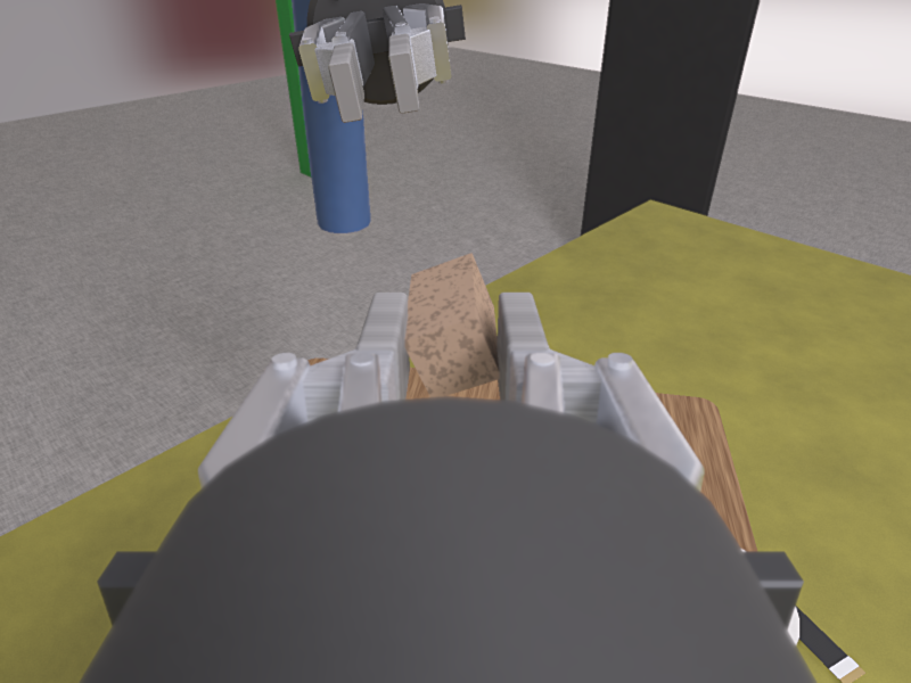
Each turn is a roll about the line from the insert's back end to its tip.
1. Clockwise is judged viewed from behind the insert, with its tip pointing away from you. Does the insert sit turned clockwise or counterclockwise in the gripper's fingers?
counterclockwise
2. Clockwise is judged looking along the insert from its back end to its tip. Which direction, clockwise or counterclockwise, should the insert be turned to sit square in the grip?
clockwise
